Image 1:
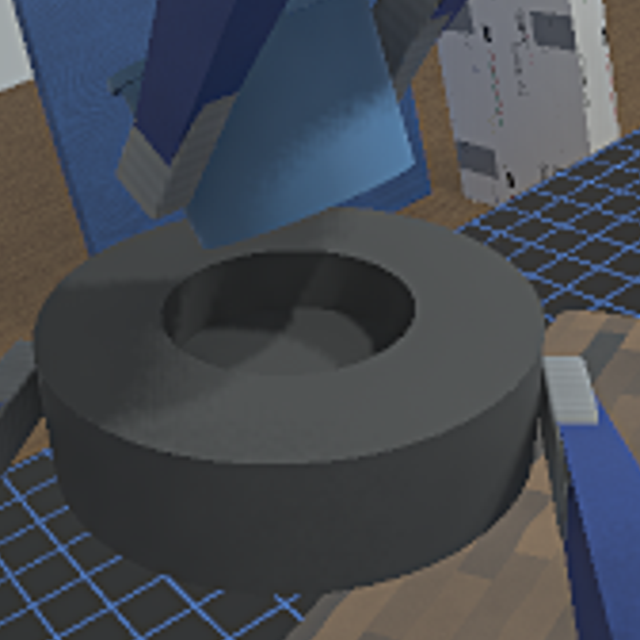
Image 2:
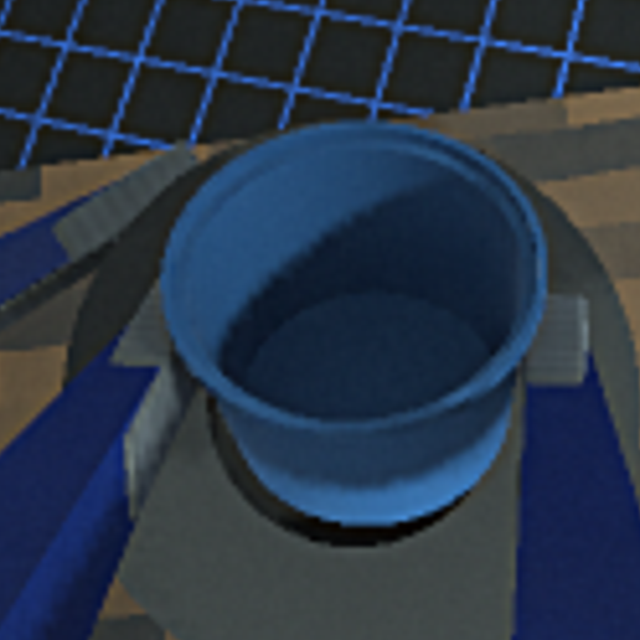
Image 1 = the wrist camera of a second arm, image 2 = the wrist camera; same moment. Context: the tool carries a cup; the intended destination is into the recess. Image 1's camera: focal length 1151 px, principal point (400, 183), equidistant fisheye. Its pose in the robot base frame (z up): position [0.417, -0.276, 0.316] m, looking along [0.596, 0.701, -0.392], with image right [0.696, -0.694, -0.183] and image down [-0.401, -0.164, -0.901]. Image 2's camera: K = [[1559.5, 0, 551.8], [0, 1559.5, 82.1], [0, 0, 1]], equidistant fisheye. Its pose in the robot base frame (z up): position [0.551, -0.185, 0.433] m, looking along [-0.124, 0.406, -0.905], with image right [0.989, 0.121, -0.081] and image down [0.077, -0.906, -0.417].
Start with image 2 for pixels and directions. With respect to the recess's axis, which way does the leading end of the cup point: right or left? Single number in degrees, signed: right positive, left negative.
1
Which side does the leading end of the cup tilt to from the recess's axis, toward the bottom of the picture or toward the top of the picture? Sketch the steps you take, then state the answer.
Leading end at (371, 402)
20 mm back along its center line: (358, 308)
If it were straight, that would be at (358, 387)
The difference has a component of 81.3 px toward the top of the picture
At about 8.85 px/mm, that's 81.3 / 8.85 = 9.2 mm
Its back end leans asin(9.2 / 20) = 27° that way, so its leading end points toward the bottom of the picture
=> down
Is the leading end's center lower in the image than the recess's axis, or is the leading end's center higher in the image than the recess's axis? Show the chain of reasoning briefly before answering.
Leading end at (371, 402), recess at (353, 400)
Gap along the axis ≈ 16.4 mm
Pushed straight in, it lands at (380, 412)
Its miss has a component of 11.8 px toward the bottom of the picture
Scale that way ≈ 7.41 px/mm
Offset = 11.8 / 7.41 = 1.6 mm
=> lower
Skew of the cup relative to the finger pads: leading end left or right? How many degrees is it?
0°
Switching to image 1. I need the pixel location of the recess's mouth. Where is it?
(288, 306)
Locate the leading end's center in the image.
(308, 204)
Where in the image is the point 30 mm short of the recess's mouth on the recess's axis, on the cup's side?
(280, 123)
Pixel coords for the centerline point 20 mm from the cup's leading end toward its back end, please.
(258, 79)
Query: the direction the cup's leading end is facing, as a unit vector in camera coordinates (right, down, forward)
[0.37, 0.92, 0.10]
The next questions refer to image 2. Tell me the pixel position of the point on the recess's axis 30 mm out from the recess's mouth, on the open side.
(331, 378)
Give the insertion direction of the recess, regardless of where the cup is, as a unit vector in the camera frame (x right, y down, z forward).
[-0.04, 0.28, 0.96]
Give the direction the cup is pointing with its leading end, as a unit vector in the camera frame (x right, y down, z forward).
[-0.02, 0.69, 0.72]
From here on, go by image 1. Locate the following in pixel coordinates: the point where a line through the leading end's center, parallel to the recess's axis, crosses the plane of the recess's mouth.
(311, 301)
